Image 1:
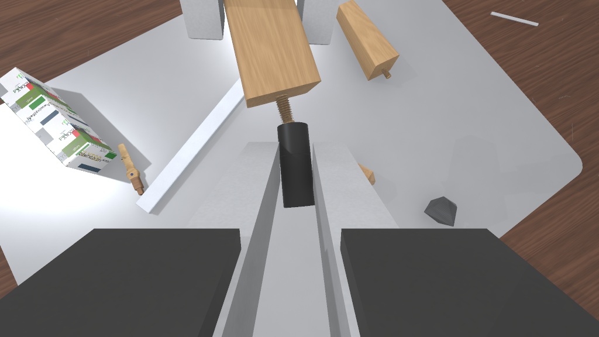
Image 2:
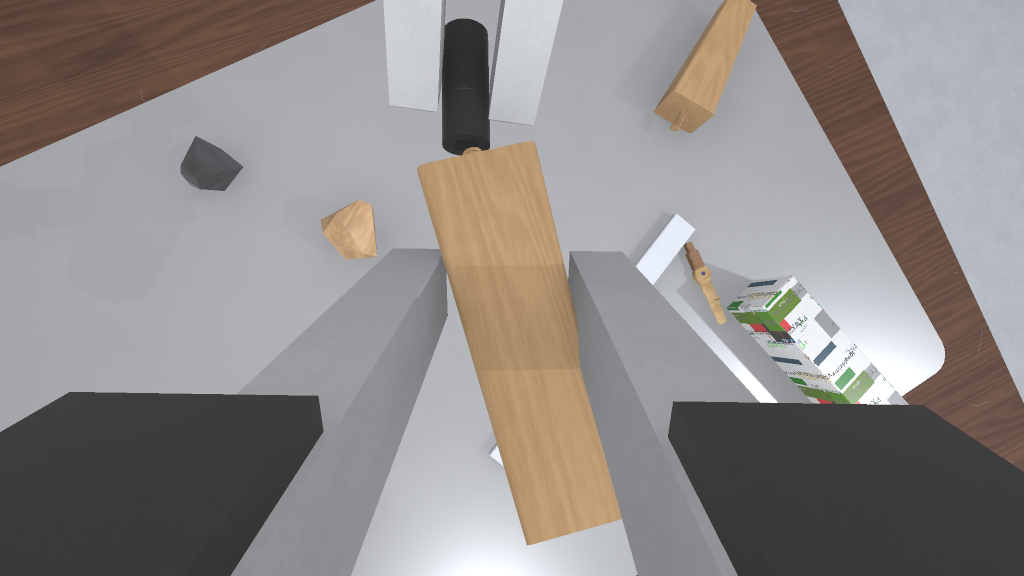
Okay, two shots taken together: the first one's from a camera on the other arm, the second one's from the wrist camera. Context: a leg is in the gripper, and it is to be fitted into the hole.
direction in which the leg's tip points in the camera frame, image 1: [0.26, 0.95, 0.15]
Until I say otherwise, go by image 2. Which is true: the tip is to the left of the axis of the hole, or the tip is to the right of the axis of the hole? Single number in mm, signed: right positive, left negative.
2
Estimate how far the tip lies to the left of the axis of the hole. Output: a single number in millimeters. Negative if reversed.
-2
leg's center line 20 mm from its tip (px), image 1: [275, 77]
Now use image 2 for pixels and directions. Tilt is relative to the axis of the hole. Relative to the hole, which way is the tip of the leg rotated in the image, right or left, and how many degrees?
Left, 11 degrees
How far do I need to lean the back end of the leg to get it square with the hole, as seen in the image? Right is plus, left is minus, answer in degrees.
-11°
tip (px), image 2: [472, 153]
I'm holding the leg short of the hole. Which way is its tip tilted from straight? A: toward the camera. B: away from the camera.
B
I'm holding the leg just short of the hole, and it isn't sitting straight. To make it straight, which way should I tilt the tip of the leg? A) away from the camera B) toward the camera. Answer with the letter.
B
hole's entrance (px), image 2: [466, 145]
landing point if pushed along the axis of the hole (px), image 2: [472, 147]
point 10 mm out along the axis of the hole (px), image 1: [290, 104]
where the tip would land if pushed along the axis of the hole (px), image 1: [288, 127]
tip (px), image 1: [288, 123]
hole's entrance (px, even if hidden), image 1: [292, 126]
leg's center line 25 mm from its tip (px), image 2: [492, 229]
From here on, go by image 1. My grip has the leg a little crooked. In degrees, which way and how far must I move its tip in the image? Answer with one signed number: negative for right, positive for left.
10°
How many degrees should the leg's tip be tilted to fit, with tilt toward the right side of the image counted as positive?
-10°
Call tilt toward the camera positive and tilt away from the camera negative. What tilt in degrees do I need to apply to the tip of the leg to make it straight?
+16°
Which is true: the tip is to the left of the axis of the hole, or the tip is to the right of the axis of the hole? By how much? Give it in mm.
2 mm left
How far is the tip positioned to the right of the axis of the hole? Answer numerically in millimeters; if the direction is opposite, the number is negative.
-2
